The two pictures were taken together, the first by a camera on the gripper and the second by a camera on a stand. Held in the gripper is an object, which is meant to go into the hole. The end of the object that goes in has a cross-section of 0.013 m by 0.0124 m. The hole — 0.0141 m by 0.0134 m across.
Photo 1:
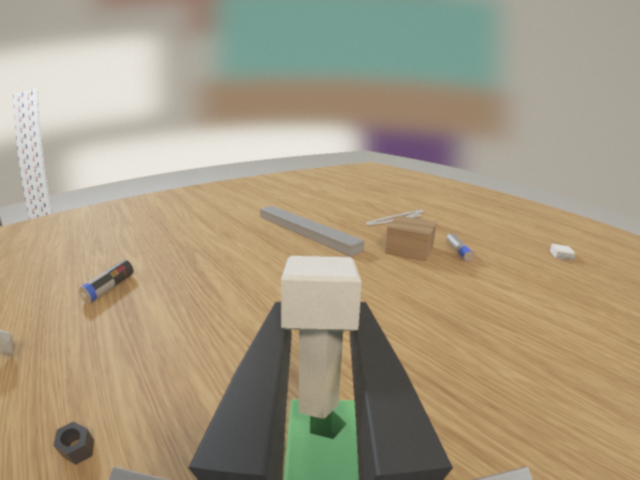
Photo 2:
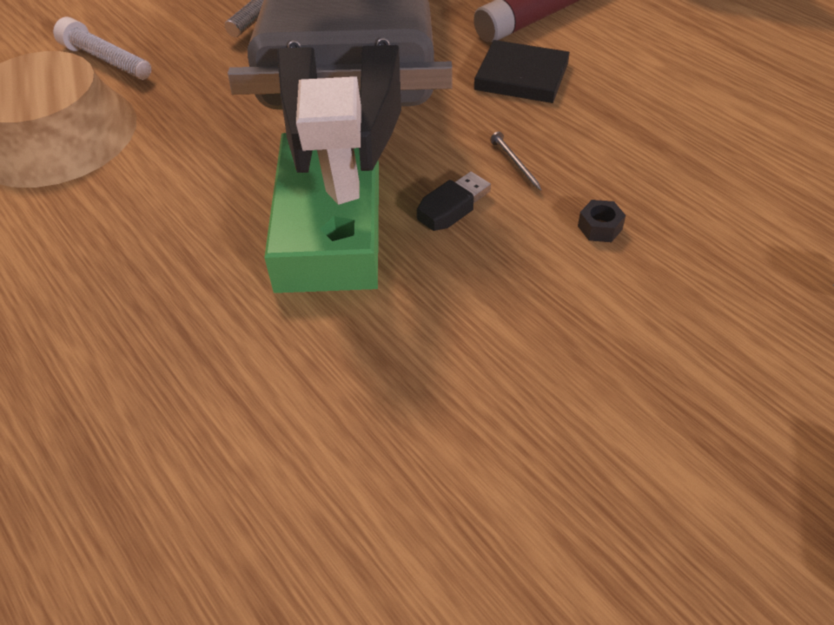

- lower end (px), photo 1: (316, 405)
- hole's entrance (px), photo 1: (326, 424)
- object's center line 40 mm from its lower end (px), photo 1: (320, 289)
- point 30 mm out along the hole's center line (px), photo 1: (328, 364)
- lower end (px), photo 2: (344, 190)
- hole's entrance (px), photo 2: (338, 228)
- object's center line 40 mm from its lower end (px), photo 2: (329, 112)
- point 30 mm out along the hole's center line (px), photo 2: (329, 167)
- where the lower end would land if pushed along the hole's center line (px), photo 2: (348, 220)
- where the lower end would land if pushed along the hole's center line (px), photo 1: (316, 432)

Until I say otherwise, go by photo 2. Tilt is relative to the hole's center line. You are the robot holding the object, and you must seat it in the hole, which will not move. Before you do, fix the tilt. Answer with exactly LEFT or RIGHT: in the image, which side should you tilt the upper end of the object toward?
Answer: RIGHT

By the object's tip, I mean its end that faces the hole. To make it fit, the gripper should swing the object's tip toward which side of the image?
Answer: Left

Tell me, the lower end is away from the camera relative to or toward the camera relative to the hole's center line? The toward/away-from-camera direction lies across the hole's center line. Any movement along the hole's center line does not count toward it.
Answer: away

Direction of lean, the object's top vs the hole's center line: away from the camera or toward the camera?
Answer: toward

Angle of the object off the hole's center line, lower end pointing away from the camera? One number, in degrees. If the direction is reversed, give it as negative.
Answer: 9

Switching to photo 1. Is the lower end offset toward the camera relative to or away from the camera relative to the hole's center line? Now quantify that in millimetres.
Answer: toward, 4.1 mm

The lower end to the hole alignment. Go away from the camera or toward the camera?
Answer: away

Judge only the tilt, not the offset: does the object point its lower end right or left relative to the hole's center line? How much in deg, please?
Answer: left, 1 degree
